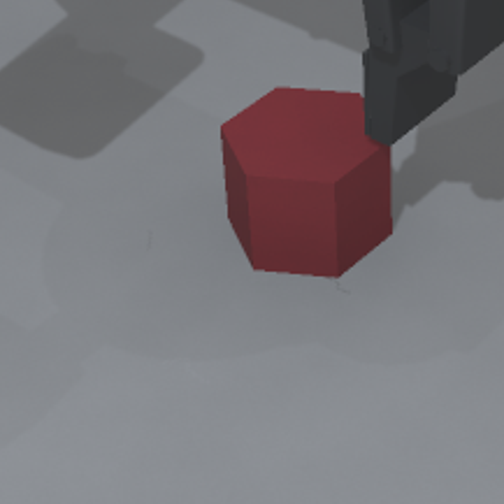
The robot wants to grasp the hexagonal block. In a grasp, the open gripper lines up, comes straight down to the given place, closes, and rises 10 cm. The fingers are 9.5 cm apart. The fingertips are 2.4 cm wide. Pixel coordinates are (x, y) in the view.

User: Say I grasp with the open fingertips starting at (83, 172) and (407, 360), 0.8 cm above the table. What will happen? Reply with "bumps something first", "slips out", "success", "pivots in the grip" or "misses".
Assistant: slips out
